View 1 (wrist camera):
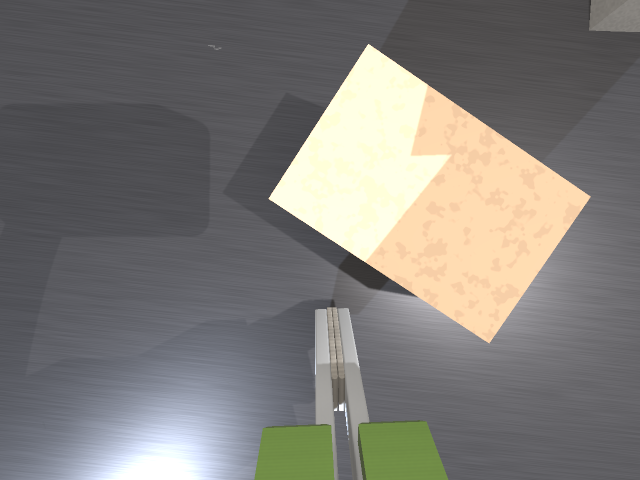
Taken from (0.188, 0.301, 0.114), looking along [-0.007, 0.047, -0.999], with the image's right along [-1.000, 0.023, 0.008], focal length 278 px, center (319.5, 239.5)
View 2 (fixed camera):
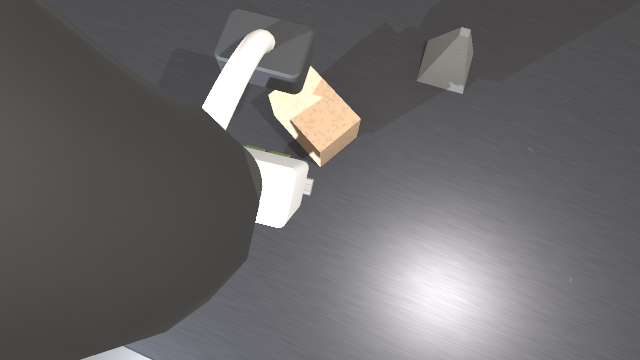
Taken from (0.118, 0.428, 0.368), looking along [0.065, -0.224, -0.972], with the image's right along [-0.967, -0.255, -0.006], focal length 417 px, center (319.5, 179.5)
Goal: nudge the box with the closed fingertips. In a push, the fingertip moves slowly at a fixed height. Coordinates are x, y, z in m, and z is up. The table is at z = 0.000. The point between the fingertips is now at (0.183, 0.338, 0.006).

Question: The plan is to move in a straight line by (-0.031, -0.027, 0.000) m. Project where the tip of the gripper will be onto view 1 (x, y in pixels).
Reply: (408, 251)

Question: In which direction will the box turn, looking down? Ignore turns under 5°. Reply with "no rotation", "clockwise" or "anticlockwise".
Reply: anticlockwise

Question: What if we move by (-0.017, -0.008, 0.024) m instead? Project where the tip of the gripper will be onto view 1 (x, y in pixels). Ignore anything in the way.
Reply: (392, 321)
